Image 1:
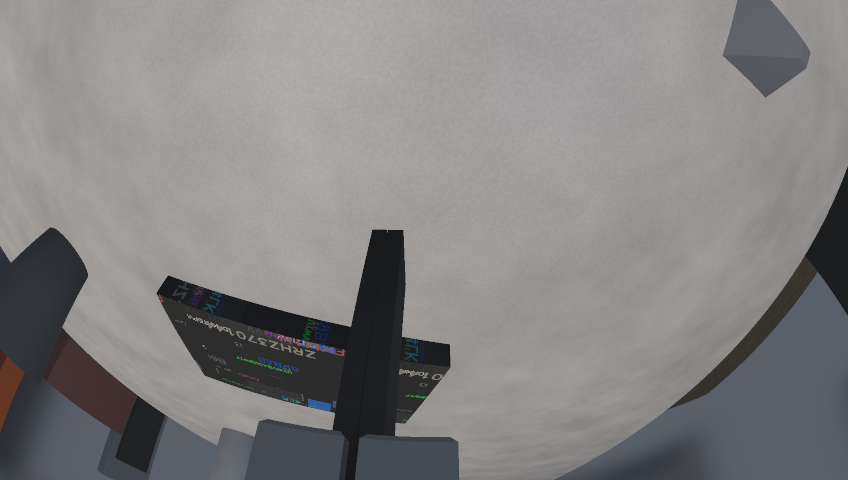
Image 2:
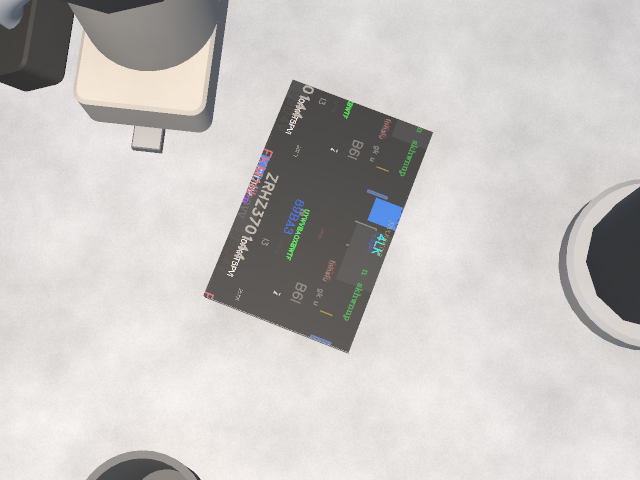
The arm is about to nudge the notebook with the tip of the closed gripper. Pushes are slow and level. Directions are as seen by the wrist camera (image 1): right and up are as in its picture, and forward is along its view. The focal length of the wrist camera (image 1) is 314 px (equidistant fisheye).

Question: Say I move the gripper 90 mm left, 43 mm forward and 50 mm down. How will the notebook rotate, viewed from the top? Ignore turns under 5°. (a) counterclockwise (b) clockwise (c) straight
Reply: a
